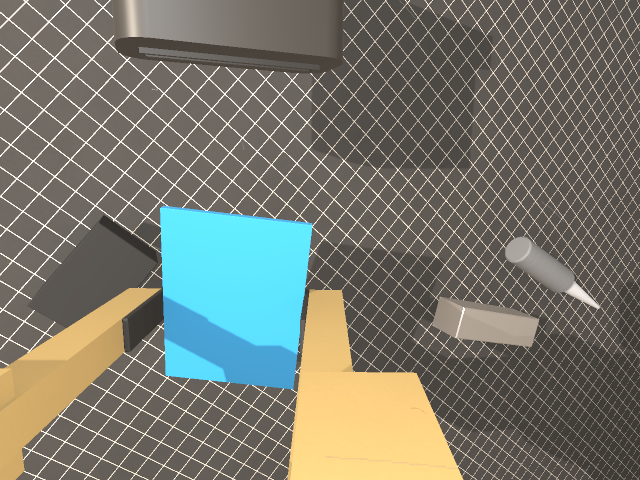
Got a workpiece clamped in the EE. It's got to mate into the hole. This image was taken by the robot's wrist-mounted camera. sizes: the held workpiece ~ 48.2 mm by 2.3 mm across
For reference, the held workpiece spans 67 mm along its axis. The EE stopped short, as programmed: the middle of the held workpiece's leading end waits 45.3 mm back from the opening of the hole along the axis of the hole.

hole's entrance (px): [234, 64]
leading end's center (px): [237, 215]
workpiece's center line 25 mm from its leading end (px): [234, 283]
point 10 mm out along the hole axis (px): [235, 99]
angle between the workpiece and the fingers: 103°
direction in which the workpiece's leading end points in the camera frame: [0.12, -0.91, -0.40]
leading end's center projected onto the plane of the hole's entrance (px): [233, 64]
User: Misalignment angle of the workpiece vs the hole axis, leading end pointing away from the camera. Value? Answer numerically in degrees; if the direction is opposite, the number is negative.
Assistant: -14
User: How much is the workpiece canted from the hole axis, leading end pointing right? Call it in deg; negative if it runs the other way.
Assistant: 4
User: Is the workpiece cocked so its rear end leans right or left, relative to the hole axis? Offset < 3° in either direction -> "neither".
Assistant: left
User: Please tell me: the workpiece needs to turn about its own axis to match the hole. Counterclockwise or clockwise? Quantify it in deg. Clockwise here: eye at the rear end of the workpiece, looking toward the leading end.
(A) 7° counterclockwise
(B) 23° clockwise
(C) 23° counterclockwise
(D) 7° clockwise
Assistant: B
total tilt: 15°
